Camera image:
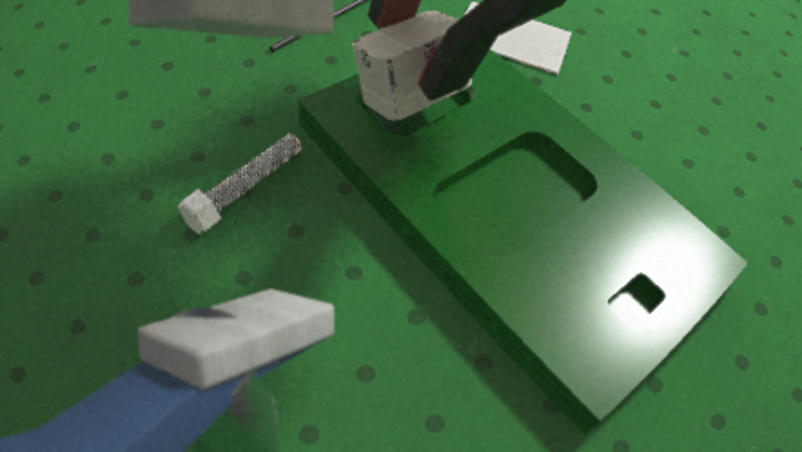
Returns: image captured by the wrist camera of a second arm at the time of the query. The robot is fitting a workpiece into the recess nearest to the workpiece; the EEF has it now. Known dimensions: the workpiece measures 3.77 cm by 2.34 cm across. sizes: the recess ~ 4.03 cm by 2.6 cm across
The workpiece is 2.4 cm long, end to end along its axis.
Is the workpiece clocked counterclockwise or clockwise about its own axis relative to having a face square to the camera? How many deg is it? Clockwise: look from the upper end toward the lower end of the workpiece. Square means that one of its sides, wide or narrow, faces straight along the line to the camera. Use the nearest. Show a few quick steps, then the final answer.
Across its lower end, its midline runs from (377,111) to (456,74)
Square to the camera, that would run from (369,99) to (466,85)
So it's rolled about 31° counterclockwise
=> counterclockwise, 31°
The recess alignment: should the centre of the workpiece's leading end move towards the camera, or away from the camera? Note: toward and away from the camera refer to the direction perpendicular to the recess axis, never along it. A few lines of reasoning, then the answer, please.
Lower end at (418,92), recess at (416,95)
Gap along the axis ≈ 7.4 mm
Pushed straight in, it lands at (416,106)
Its miss has a component of 11.3 px towards the camera
Scale that way ≈ 1.76 px/mm
Offset = 11.3 / 1.76 = 6.4 mm
=> away
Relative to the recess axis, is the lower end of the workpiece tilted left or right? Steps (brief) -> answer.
Lower end at (418,92)
20 mm back along its center line: (410,44)
If it were straight, that would be at (424,50)
The difference has a component of 14.1 px left
At about 2.81 px/mm, that's 14.1 / 2.81 = 5.0 mm
Its upper end leans asin(5.0 / 20) = 14° that way, so its lower end points right
=> right
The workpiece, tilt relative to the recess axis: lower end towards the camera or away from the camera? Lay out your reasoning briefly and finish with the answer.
If it were straight, the workpiece would be seen about 48° from end-on
It's seen about 61° from end-on
Its upper end leans 61 - 48 = 13° away from the camera, so its lower end points towards the camera
=> towards
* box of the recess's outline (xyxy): [355, 59, 477, 136]
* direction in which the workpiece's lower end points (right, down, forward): [0.17, 0.86, 0.48]
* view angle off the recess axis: 48°
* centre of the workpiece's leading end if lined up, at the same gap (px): (418,81)
